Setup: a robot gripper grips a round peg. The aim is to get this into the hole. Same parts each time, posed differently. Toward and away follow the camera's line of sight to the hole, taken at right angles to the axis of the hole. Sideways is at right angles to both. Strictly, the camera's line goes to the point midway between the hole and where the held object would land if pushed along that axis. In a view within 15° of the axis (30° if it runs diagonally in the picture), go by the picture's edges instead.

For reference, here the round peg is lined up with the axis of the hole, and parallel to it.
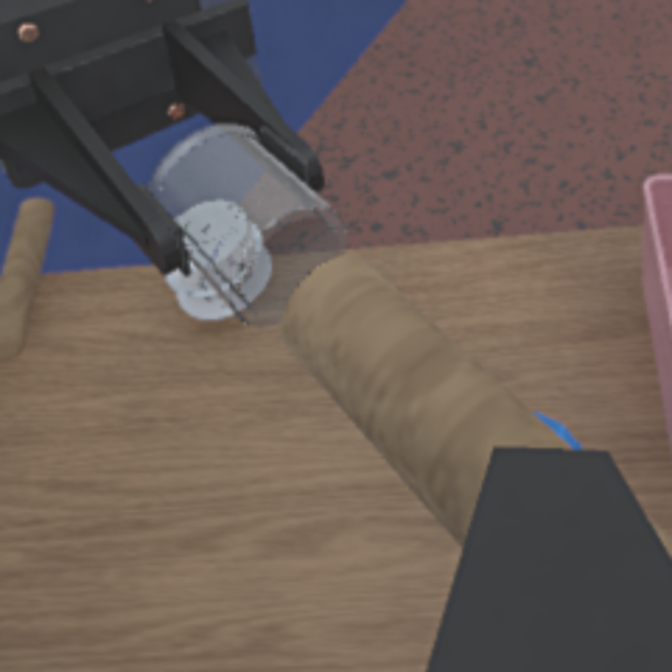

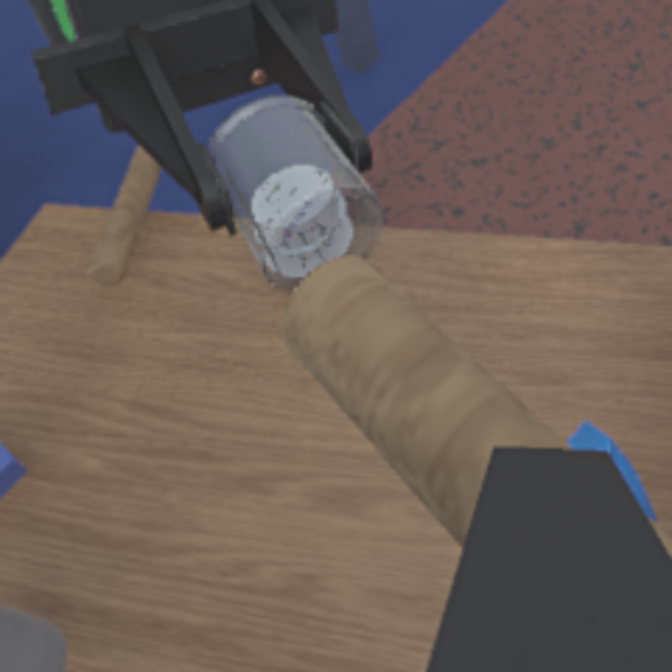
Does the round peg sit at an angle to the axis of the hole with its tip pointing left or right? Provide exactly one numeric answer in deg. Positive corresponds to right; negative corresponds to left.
-11
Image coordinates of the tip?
(322, 297)

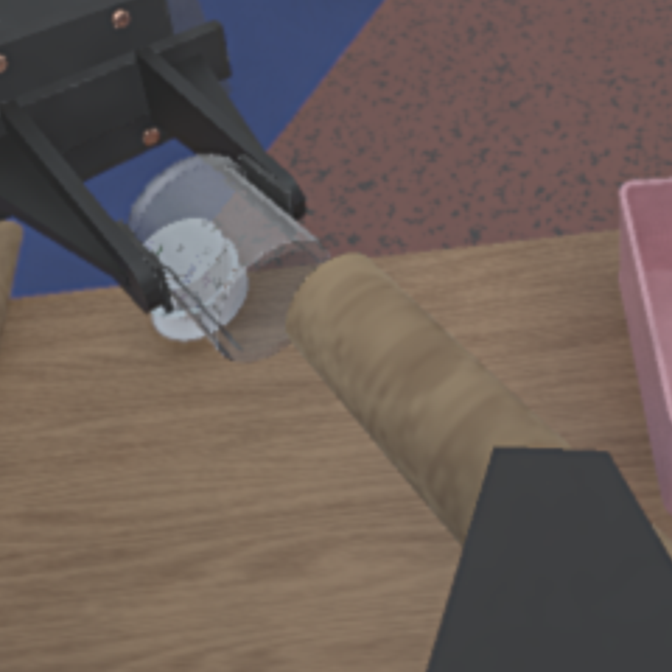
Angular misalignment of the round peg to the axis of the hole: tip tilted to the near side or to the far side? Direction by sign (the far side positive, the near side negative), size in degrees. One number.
2
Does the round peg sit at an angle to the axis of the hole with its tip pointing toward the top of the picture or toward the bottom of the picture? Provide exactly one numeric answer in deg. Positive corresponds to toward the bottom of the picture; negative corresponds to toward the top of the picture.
-3
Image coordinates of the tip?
(327, 295)

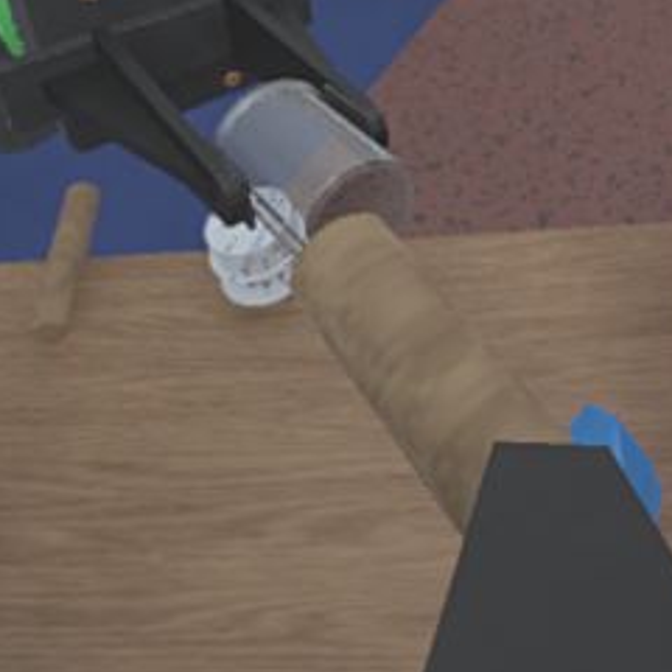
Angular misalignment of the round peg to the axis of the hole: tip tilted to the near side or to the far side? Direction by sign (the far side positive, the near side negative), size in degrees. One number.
-10
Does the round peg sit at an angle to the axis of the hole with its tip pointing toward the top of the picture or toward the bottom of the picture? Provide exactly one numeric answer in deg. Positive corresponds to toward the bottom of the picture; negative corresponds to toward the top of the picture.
-6
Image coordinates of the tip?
(332, 250)

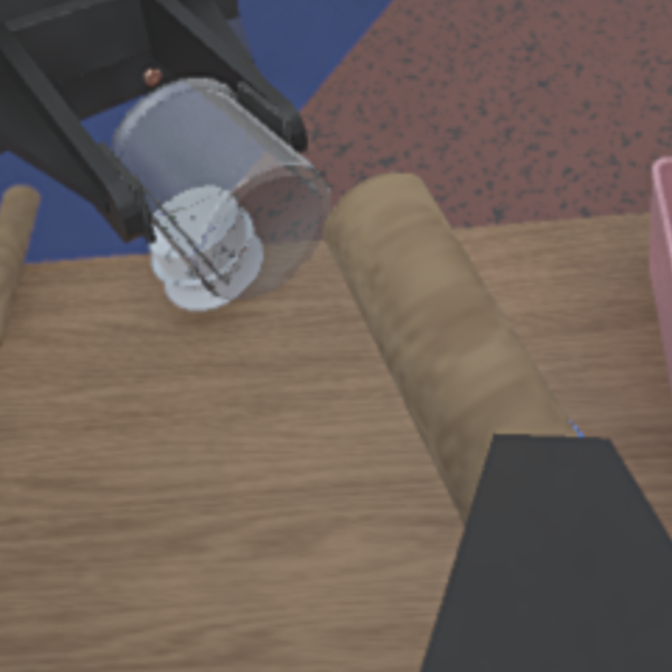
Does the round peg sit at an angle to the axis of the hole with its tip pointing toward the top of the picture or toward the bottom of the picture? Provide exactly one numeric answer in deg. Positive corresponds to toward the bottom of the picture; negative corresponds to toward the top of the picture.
-18
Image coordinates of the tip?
(370, 203)

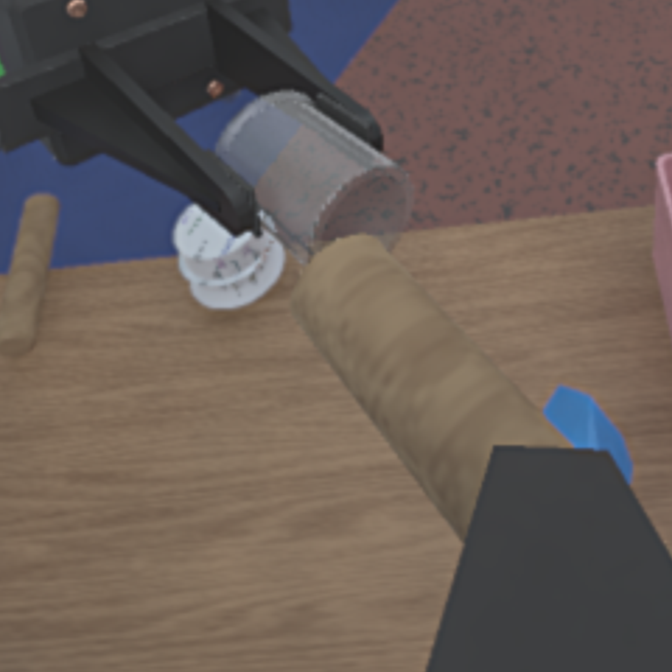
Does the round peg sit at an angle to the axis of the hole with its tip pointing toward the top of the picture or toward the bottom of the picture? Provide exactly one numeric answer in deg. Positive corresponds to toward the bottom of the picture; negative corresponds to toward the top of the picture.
-6
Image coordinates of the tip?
(332, 273)

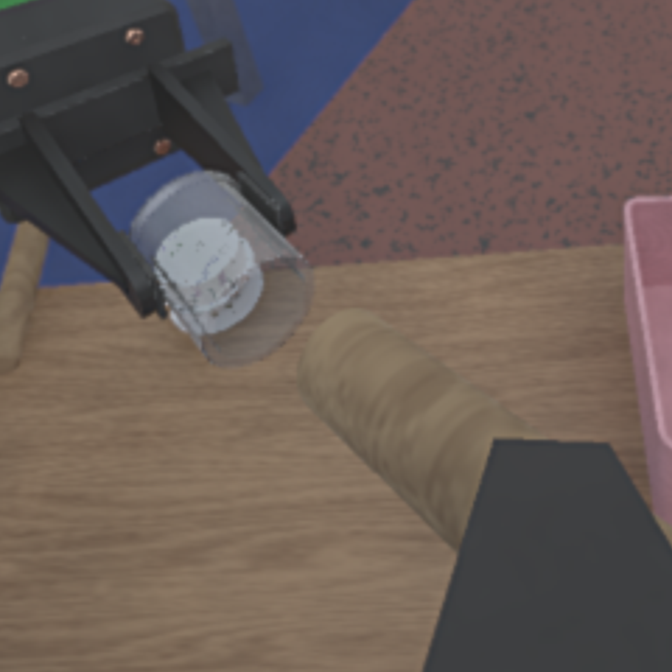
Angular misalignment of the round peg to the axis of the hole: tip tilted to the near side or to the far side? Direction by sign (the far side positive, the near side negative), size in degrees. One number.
14
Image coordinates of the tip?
(337, 355)
